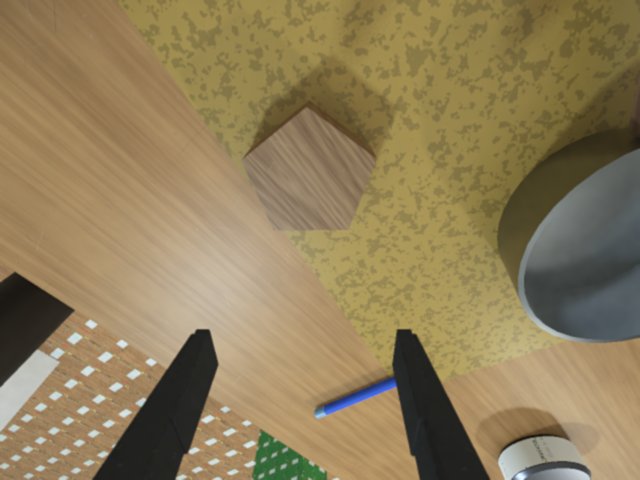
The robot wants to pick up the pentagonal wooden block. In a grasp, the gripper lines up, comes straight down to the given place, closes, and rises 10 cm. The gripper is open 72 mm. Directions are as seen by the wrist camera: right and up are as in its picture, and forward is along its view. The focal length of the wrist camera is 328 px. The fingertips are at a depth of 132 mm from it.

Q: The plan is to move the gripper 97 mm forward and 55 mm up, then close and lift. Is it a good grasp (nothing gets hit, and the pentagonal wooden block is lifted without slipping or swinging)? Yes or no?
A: Yes

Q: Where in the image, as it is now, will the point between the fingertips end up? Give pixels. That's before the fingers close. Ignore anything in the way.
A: [311, 223]

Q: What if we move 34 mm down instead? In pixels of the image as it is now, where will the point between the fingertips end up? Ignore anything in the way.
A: [303, 430]

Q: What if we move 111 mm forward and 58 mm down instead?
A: [311, 376]
